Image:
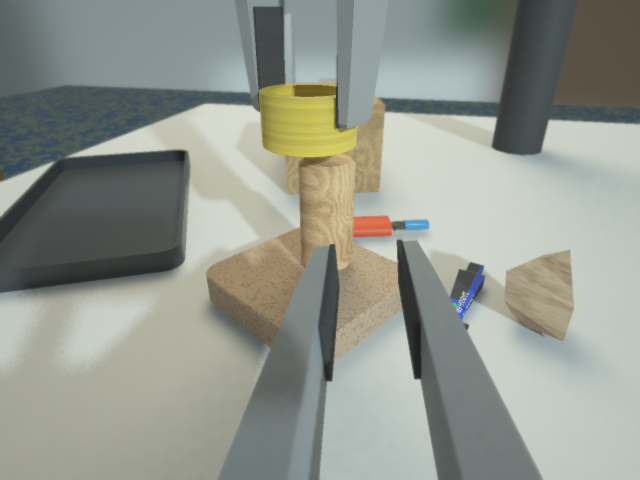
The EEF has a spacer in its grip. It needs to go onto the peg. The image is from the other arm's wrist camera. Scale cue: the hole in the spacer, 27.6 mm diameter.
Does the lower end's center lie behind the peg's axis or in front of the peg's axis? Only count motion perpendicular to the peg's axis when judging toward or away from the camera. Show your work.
Lower end at (309, 143), peg at (327, 159)
Gap along the axis ≈ 9.0 mm
Pushed straight on, it lands at (309, 165)
Its miss has a component of 6.3 px toward the viewer
Scale that way ≈ 0.75 px/mm
Offset = 6.3 / 0.75 = 8.4 mm
Final answer: in front

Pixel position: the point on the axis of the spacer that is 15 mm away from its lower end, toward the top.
(308, 104)

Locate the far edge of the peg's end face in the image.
(326, 152)

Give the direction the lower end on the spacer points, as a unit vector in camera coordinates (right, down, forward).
[0.00, 0.88, 0.48]

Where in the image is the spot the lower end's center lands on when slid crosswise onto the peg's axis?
(327, 137)
